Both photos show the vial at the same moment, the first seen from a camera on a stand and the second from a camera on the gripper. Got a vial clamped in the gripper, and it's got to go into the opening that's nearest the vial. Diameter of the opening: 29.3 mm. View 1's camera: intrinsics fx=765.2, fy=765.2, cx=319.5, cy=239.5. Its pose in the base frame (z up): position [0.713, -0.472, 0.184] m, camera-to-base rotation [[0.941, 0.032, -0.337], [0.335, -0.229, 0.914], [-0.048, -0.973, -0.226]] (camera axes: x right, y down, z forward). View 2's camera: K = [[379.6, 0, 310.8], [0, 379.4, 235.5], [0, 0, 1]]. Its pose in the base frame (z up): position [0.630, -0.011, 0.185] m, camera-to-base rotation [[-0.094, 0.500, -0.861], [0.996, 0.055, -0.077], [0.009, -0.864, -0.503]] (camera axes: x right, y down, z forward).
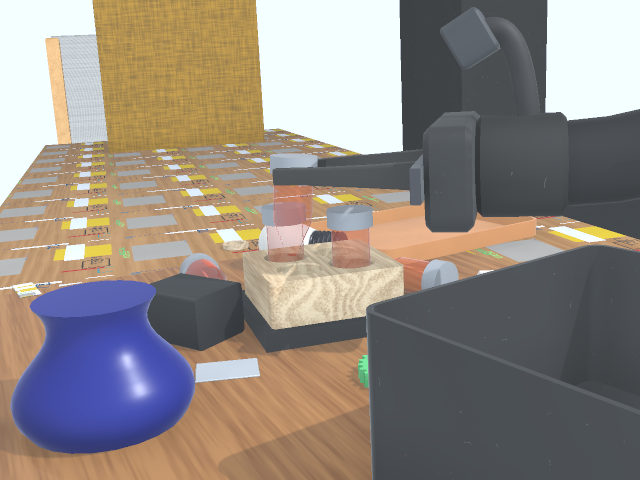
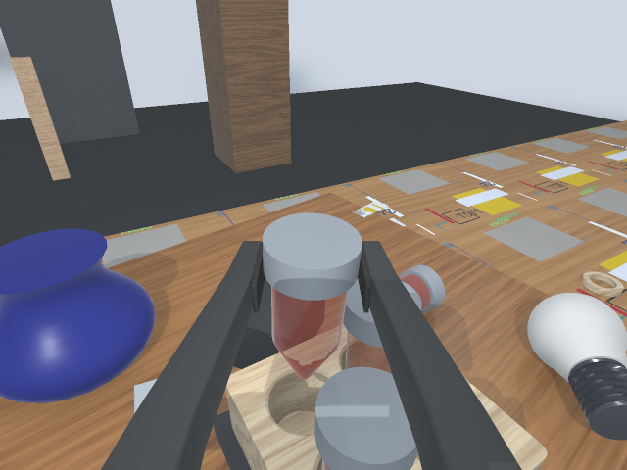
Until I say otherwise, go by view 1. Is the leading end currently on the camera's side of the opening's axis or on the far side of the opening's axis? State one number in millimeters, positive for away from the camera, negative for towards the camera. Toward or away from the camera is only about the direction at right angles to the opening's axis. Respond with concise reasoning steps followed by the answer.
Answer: View 1: leading end at (291, 255), opening at (300, 268)
View 2: leading end at (304, 372), opening at (304, 398)
Let g be the gap along the axis, d the offset away from view 1's camera, and s the offset to the right in view 1
s ≈ -4.9 mm
In view 1 it looks 9.3 mm out along the axis: 0.97 g + 0.26 d = 9.3
In view 2 it looks -0.3 mm across the axis (right is positive): 0.96 d + 0.28 s = -0.3
Solving: g = 9.3 mm, d = 1.1 mm
Answer: +1.1
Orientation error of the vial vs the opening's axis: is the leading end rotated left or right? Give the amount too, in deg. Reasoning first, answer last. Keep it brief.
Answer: Leading end at (291, 255)
50 mm back along its center line: (293, 179)
If it were straight, that would be at (287, 179)
The difference has a component of 5.9 px right
At about 1.56 px/mm, that's 5.9 / 1.56 = 3.8 mm
Its upper end leans asin(3.8 / 50) = 4° that way, so its leading end points left
Answer: 4° left
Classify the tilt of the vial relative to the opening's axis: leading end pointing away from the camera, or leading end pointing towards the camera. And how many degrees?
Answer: 1° towards
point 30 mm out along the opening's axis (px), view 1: (297, 224)
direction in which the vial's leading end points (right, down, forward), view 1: [-0.03, 0.98, 0.20]
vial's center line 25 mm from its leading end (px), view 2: (306, 328)
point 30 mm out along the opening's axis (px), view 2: (304, 344)
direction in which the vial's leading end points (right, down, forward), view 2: [-0.05, 0.83, 0.56]
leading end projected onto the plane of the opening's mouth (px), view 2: (304, 387)
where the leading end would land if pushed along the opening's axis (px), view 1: (292, 268)
